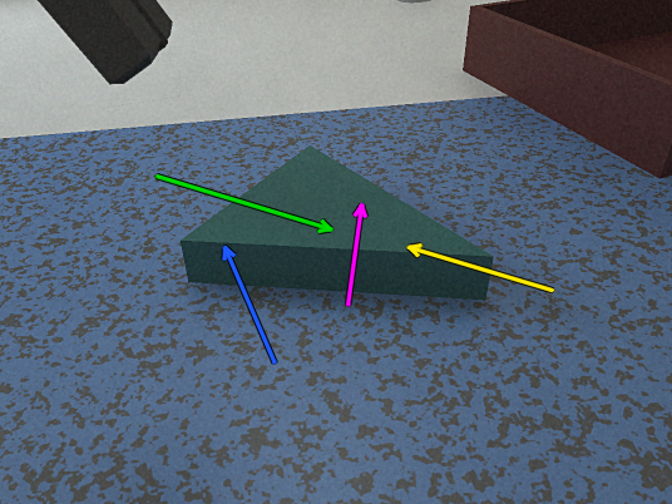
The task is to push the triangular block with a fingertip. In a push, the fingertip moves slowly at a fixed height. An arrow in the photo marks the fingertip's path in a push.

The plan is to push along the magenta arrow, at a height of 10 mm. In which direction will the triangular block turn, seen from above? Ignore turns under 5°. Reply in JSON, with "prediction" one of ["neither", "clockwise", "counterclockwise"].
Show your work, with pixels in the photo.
The push goes from (348, 304) to (361, 205).
In the photo, it goes mostly up.
The center of mass is at (323, 228). Projected to the push's height, it's at (323, 222).
The push's line passes right of the center of mass.
Pushing up, right of the center of mass, turns it counterclockwise.
Answer: {"prediction": "counterclockwise"}
